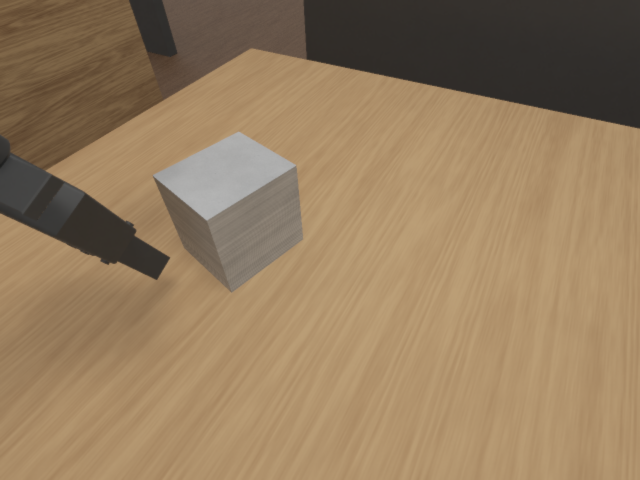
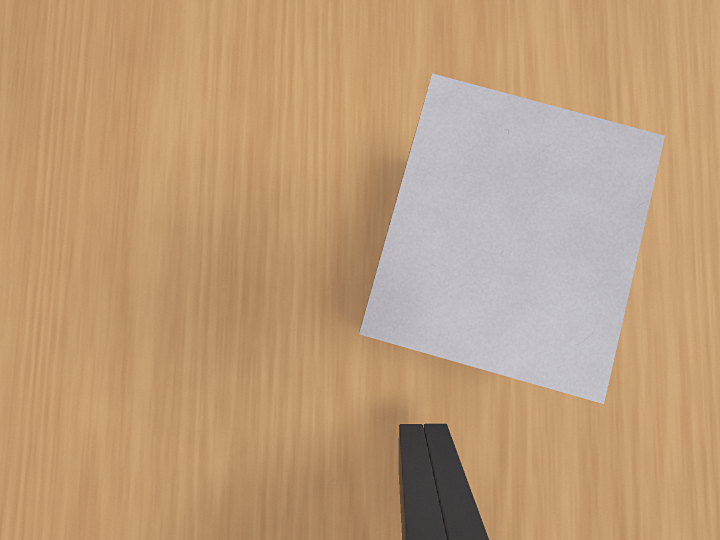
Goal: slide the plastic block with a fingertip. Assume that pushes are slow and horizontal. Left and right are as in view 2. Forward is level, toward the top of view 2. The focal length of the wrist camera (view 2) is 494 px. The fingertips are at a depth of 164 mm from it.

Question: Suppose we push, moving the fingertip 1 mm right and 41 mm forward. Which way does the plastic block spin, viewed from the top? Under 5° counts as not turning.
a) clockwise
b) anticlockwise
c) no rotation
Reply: a

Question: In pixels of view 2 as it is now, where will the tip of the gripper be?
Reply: (424, 321)

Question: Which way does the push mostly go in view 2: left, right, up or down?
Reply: up
